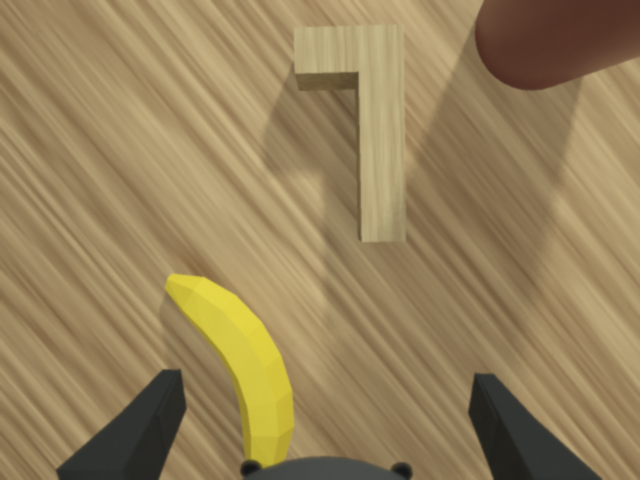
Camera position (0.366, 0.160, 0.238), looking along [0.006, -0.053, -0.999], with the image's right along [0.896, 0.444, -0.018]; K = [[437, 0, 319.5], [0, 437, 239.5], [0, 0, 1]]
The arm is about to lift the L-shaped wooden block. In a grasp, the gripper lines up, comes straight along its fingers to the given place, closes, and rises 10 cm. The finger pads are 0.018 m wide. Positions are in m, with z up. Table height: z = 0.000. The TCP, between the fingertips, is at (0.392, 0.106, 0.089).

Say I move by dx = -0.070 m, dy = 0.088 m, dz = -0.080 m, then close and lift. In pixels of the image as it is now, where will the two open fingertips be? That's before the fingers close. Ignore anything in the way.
(185, 120) and (376, 120)

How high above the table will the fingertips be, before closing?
0.010 m

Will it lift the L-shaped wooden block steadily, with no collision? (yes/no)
no

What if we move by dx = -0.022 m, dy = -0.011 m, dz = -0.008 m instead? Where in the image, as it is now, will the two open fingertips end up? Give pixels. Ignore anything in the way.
(124, 379) and (395, 382)

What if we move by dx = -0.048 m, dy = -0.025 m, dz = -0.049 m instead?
(102, 348) and (317, 350)

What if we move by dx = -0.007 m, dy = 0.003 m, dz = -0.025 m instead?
(190, 351) and (437, 354)

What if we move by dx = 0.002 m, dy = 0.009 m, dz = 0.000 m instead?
(200, 368) and (489, 372)
